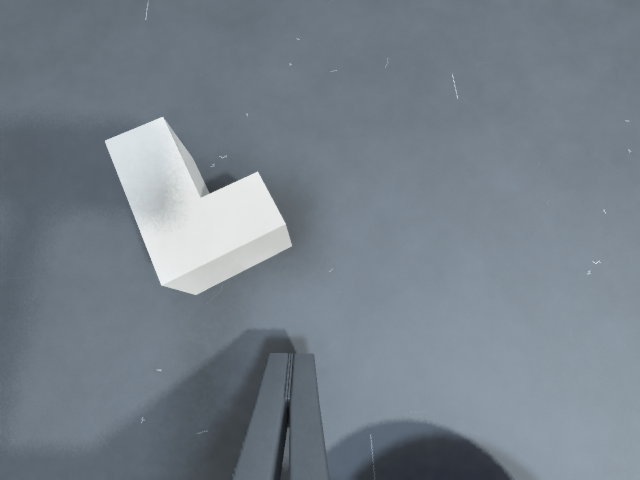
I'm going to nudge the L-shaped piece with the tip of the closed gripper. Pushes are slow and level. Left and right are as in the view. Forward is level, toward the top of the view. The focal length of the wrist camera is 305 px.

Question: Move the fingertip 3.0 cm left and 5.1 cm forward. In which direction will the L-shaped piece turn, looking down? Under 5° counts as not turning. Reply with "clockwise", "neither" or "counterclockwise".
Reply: neither

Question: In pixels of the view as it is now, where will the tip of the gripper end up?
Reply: (230, 250)

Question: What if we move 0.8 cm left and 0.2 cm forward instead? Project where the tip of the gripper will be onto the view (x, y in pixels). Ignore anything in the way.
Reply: (272, 363)

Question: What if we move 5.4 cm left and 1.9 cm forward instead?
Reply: (169, 323)
